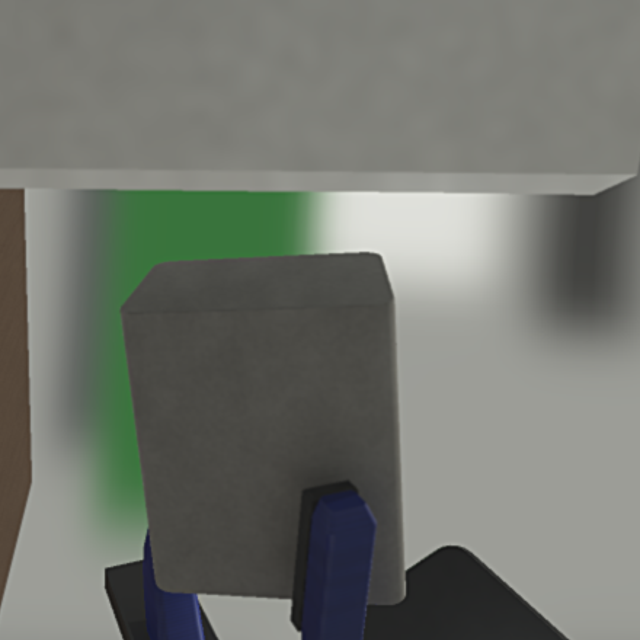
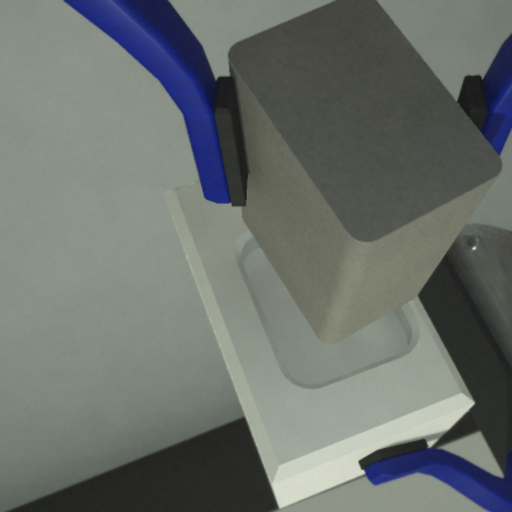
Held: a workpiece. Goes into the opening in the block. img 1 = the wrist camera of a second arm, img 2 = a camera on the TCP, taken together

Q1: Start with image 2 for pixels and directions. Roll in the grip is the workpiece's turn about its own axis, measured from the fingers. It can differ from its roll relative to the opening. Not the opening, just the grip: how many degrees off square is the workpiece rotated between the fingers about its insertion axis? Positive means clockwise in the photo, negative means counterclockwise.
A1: -31°

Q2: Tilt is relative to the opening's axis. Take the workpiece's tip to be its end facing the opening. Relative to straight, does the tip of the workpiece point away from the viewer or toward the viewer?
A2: away

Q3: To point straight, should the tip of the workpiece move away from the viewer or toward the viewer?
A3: toward

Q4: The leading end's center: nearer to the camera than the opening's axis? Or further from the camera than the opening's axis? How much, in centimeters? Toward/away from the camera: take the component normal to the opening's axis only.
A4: 0.01 cm further

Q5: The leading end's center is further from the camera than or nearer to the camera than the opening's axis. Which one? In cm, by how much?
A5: 0.01 cm further

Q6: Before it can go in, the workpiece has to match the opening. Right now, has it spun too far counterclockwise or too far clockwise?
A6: counterclockwise

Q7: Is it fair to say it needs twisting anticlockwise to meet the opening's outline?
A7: No

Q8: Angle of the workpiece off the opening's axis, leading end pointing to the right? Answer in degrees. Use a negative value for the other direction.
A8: -4

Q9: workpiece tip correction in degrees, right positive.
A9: 4
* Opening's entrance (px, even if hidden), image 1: [260, 166]
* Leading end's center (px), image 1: [257, 279]
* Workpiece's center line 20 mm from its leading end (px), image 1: [269, 419]
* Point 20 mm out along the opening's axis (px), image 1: [255, 316]
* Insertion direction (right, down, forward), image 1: [0.00, -0.97, -0.24]
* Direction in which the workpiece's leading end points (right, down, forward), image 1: [-0.11, -0.97, -0.22]
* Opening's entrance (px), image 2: [324, 288]
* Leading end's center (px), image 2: [329, 251]
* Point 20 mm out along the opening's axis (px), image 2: [328, 236]
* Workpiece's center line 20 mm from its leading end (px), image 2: [343, 193]
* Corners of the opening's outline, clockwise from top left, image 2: [233, 239], [348, 201], [422, 342], [296, 390]
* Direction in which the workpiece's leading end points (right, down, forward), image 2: [-0.06, 0.29, 0.96]
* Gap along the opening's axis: 1.47 cm
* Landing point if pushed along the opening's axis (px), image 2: [326, 288]
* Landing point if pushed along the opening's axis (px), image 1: [262, 167]

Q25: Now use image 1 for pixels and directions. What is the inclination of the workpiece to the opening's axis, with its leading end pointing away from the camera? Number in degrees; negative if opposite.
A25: 0
